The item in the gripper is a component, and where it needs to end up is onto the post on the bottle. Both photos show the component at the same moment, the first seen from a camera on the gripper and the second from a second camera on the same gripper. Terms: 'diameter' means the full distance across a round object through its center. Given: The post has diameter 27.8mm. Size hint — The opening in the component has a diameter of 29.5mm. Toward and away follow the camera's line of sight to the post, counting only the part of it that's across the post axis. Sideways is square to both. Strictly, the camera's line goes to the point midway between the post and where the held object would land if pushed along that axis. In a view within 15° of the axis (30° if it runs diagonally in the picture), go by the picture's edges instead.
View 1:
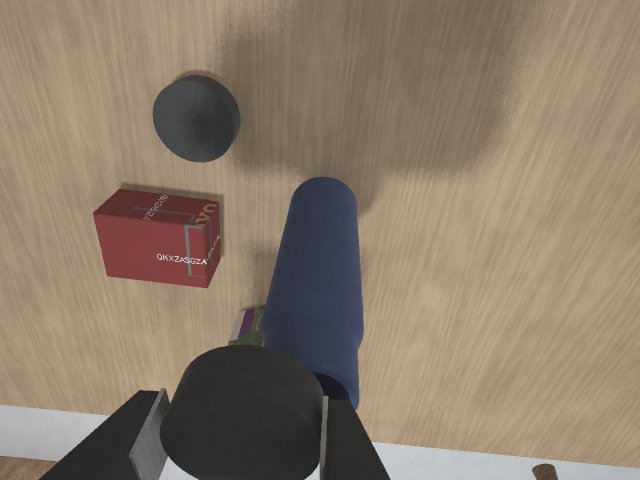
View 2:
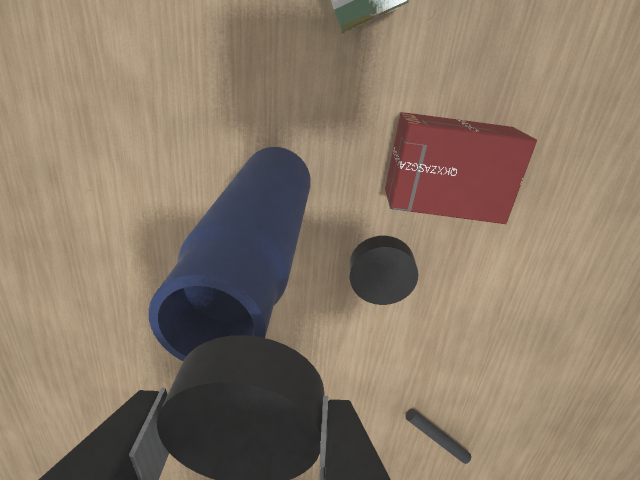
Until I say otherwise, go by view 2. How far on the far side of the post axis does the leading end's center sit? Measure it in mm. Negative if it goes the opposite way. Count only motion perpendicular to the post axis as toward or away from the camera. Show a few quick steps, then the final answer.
View 2: leading end at [251, 388], post at [206, 326]
View 1: leading end at [252, 396], post at [306, 399]
Let g be the gap along the axis, d the offset away from view 2's camera, and s the offset to the right in view 2
s ≈ 14.6 mm
In view 2 it looks 8.5 mm out along the axis: 0.68 g + 0.72 d - 0.08 s = 8.5
In view 1 it looks 0.4 mm out along the axis: 0.82 g - 0.55 d - 0.16 s = 0.4
Solving: g = 7.6 mm, d = 6.3 mm
Final answer: 6.3
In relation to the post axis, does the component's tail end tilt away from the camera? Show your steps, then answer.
If it were straight, the component would be seen about 49° from end-on
It's seen about 52° from end-on
Its tail end leans 52 - 49 = 3° away from the camera, so its leading end points toward the camera
Final answer: yes
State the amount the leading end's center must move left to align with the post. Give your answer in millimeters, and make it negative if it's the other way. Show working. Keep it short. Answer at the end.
Leading end at [251, 388], post at [206, 326]
Gap along the axis ≈ 7.6 mm
Pushed straight on, it lands at [258, 364]
Its miss has a component of 61.8 px right
Scale that way ≈ 4.22 px/mm
Offset = 61.8 / 4.22 = 14.6 mm
Final answer: 14.6
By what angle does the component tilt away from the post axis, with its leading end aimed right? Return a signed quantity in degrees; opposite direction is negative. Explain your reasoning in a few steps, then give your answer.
Leading end at [251, 388]
10 mm back along its center line: [241, 428]
If it were straight, that would be at [241, 427]
The difference has a component of 1.0 px right
At about 4.86 px/mm, that's 1.0 / 4.86 = 0.2 mm
Its tail end leans asin(0.2 / 10) = 1° that way, so its leading end points left
Final answer: -1
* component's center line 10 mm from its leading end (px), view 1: [243, 436]
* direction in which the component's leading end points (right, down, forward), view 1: [0.05, -0.50, 0.87]
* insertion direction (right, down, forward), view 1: [0.05, -0.54, 0.84]
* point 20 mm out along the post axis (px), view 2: [173, 395]
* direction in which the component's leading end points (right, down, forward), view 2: [0.05, -0.50, 0.87]
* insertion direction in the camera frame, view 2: [0.06, -0.45, 0.89]
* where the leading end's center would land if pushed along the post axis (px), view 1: [258, 369]
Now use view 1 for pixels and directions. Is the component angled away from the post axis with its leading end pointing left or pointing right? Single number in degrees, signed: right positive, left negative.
1
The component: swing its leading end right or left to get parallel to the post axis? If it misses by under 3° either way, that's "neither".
neither
